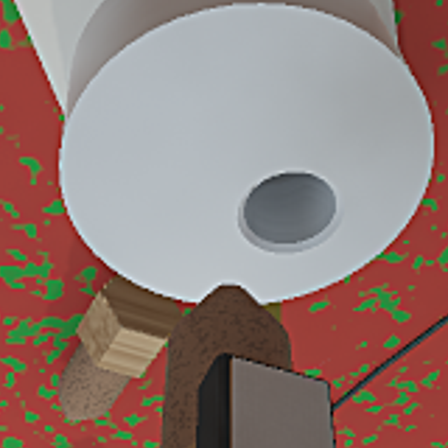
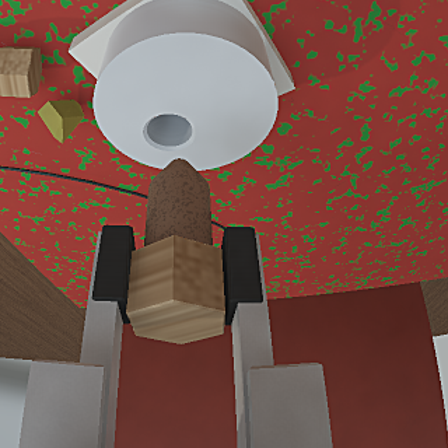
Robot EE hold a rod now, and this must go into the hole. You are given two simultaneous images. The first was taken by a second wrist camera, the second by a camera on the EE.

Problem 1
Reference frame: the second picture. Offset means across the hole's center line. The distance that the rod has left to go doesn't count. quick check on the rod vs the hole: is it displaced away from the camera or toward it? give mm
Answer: toward the camera, 22 mm
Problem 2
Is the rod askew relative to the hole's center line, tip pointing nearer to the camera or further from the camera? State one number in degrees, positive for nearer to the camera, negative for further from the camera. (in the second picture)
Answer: -5.9
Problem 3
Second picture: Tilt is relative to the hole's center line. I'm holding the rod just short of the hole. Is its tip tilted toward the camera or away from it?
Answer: Away from the camera.
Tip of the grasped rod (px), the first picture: (229,297)
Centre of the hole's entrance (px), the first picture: (291,213)
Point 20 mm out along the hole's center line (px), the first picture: (304,272)
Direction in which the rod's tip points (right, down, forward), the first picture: [0.00, -0.76, 0.65]
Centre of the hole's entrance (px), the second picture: (169,133)
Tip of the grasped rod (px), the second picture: (179,165)
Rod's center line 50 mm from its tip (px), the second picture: (177,283)
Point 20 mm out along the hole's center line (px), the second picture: (168,165)
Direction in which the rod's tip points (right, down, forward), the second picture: [0.00, -0.76, 0.65]
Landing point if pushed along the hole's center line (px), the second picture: (180,98)
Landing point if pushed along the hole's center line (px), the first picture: (212,173)
